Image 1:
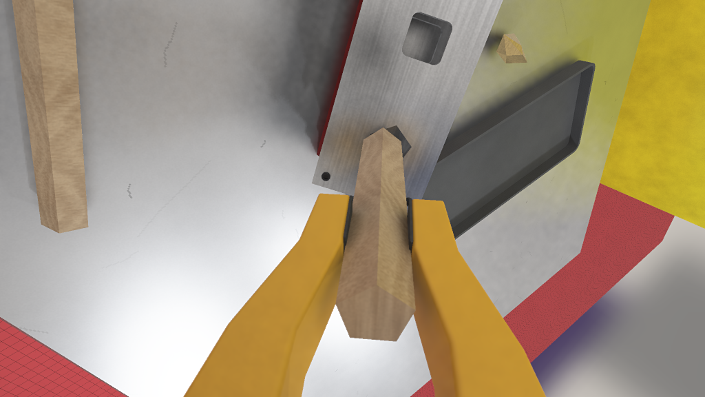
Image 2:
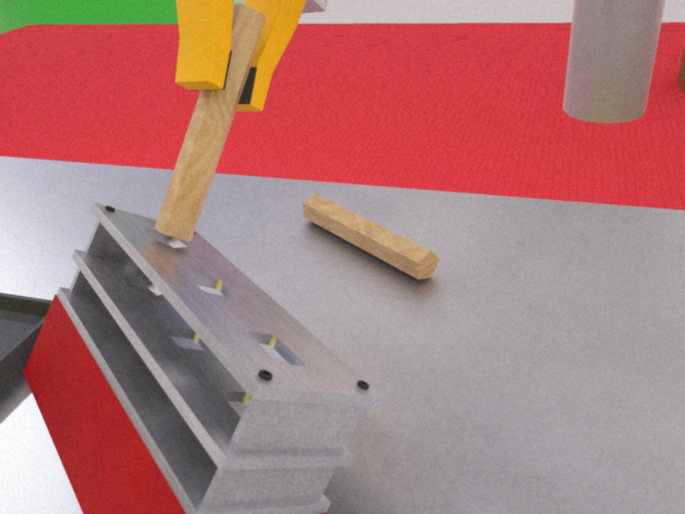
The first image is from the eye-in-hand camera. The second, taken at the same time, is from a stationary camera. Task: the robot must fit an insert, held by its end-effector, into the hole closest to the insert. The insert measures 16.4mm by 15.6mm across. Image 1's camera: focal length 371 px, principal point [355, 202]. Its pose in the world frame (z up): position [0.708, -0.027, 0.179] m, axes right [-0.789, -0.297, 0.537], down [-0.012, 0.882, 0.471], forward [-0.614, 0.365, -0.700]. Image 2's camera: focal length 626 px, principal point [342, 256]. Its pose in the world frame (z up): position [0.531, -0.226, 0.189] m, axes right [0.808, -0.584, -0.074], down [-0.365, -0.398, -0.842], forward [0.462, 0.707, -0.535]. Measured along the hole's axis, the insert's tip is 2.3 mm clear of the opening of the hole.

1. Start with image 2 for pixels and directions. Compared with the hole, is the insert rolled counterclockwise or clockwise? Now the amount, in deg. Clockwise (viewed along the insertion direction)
Counterclockwise, 15°
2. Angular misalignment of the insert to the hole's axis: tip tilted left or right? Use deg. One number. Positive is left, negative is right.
-4
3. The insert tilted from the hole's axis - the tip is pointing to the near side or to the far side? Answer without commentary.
Near side
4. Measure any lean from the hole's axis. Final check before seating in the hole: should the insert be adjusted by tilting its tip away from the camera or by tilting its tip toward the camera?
It should be adjusted by tilting its tip 7° away from the camera.
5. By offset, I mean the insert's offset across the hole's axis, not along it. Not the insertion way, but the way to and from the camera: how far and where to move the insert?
1.7 mm closer to the camera
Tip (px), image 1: [381, 146]
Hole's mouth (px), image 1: [388, 147]
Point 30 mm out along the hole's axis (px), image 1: [392, 165]
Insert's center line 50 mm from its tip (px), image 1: [379, 202]
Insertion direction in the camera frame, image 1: [0.04, -0.37, 0.93]
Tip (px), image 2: [173, 235]
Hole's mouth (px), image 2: [165, 238]
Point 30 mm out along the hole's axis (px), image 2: [192, 173]
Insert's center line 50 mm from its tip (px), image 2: [211, 123]
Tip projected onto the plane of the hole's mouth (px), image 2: [171, 240]
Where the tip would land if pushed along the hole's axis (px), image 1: [381, 145]
